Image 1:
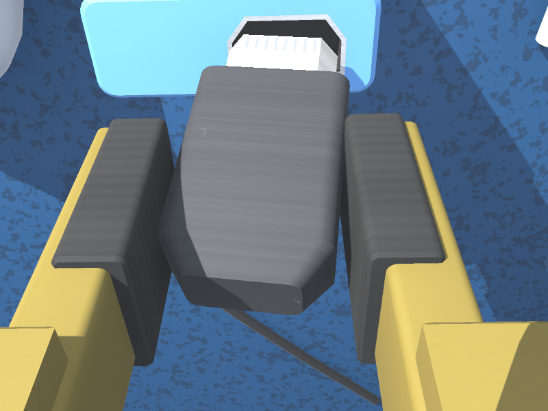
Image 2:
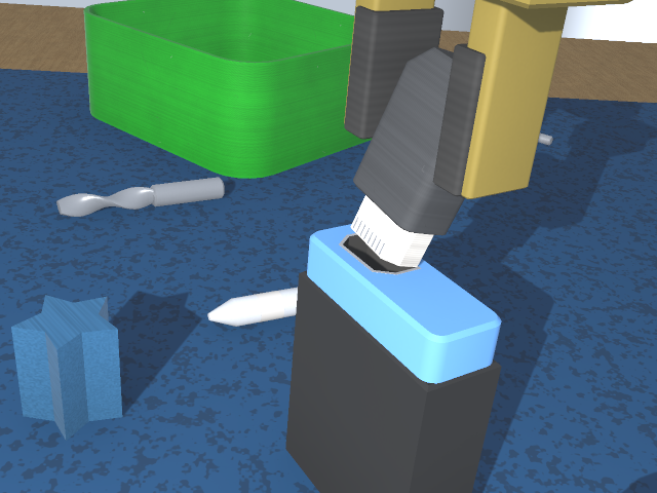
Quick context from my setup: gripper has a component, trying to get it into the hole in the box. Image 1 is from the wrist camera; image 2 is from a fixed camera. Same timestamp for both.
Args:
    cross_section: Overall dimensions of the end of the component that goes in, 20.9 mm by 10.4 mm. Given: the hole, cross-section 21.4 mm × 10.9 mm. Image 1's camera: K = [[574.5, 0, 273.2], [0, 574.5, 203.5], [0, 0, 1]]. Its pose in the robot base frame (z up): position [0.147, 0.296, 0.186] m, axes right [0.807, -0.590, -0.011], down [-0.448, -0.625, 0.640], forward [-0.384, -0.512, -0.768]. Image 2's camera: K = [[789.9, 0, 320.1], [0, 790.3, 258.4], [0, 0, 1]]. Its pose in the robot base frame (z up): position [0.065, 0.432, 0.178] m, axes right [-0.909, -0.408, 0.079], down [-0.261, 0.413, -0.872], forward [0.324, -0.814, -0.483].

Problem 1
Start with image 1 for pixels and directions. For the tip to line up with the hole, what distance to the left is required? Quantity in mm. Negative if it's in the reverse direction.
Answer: -0.7
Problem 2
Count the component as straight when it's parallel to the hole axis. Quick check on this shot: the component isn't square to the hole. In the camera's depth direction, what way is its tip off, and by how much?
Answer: Toward the camera, 17°
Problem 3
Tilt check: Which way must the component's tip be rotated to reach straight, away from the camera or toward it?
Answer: The tip must be rotated 17° away from the camera.
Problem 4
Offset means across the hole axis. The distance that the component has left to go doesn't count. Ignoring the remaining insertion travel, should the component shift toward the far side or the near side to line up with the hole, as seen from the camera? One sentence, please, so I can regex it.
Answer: It should shift toward the near side.
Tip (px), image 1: (283, 56)
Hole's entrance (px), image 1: (286, 47)
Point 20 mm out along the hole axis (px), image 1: (287, 97)
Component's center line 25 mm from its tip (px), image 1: (265, 158)
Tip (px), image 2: (379, 244)
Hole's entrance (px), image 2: (375, 253)
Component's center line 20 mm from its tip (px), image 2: (412, 177)
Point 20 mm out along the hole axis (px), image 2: (384, 183)
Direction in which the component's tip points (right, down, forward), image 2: [-0.38, 0.83, 0.41]
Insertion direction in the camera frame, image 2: [-0.08, 0.87, 0.48]
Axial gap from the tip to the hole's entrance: 2.8 mm
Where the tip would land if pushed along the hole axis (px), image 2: (378, 253)
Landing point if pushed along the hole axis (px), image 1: (283, 50)
